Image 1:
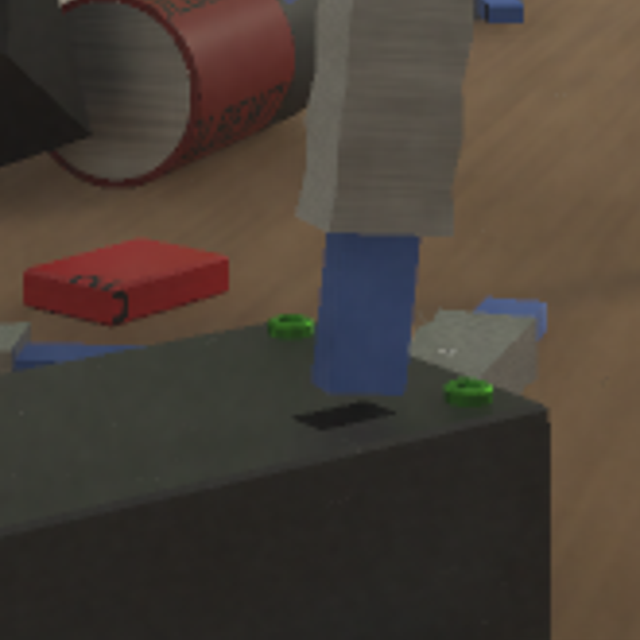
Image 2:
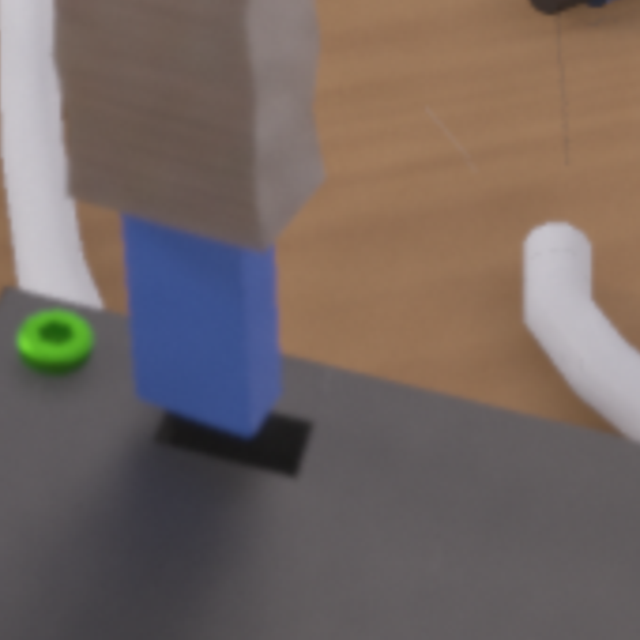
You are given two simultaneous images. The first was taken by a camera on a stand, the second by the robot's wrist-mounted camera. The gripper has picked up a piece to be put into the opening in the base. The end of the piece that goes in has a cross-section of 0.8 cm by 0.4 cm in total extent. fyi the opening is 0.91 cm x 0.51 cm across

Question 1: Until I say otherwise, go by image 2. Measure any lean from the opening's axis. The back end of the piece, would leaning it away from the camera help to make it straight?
No

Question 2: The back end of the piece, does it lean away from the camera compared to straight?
Yes

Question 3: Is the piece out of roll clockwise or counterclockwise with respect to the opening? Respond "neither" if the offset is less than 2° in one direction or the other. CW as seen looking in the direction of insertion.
Clockwise

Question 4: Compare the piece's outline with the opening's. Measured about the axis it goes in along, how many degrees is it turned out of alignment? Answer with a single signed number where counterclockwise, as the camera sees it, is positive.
-13 degrees

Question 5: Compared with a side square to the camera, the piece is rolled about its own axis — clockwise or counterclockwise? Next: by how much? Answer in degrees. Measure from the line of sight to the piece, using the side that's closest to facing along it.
31° clockwise

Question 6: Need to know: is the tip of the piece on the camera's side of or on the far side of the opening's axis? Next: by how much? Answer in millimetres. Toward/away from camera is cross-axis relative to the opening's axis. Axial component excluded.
0.3 mm to the far side

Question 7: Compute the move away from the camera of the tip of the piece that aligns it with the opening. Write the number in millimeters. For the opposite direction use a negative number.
-0.3

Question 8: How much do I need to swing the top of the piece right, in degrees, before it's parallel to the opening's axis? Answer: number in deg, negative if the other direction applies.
7
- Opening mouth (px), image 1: (343, 415)
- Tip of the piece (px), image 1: (358, 389)
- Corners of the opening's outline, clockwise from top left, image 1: (288, 417), (365, 400), (398, 413), (321, 430)
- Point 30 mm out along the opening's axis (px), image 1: (342, 99)
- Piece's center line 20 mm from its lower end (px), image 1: (379, 178)
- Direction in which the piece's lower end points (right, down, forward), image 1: [-0.10, 0.99, -0.04]
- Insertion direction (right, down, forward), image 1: [0.01, 1.00, 0.03]
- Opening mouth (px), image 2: (234, 431)
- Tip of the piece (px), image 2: (208, 398)
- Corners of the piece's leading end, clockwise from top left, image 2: (170, 362), (278, 397), (249, 436), (139, 399)
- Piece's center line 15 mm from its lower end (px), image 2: (195, 193)
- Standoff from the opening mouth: 2.1 mm
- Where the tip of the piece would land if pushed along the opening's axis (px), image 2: (206, 425)
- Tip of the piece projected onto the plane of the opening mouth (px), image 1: (358, 412)
